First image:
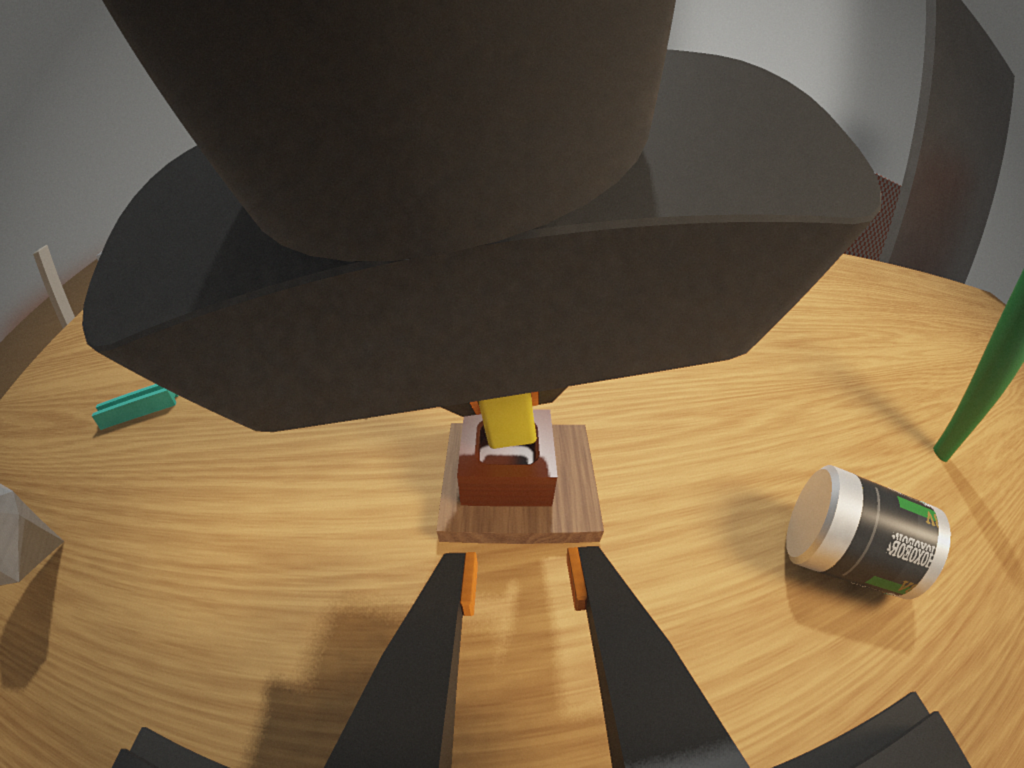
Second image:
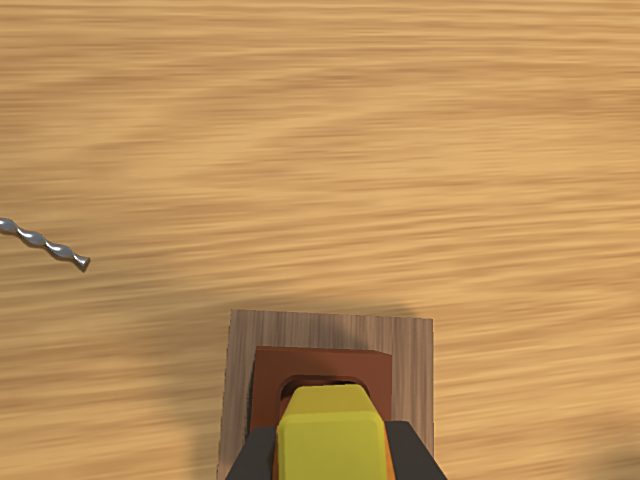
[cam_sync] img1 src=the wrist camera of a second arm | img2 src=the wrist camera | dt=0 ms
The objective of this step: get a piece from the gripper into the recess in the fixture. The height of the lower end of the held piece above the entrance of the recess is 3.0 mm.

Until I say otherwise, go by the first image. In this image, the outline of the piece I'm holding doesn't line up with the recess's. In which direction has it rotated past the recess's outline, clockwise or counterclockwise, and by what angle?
Counterclockwise, 5°.
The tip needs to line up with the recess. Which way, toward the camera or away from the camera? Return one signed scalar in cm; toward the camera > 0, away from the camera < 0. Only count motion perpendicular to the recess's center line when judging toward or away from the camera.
0.13
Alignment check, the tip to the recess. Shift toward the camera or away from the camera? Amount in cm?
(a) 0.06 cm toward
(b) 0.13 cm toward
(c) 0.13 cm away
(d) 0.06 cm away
b
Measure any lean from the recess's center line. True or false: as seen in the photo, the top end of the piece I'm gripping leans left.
True
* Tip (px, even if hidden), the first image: (511, 431)
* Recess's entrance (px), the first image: (507, 440)
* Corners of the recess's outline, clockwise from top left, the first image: (480, 420), (534, 421), (536, 462), (477, 461)
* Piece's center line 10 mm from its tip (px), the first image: (507, 408)
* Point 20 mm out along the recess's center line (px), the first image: (508, 393)
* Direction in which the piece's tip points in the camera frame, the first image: [0.13, 0.77, 0.62]
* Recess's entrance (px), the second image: (322, 425)
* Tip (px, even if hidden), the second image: (330, 422)
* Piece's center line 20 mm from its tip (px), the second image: (331, 450)
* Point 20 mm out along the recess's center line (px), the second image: (338, 454)
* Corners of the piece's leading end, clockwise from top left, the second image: (297, 391), (359, 388), (364, 455), (300, 458)
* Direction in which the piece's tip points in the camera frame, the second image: [0.01, 0.20, 0.98]
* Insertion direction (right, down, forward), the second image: [-0.13, 0.18, 0.97]
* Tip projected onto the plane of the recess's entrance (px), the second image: (328, 419)
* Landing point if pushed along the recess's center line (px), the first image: (511, 437)
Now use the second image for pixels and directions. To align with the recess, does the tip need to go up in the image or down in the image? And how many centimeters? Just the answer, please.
0.12 cm down
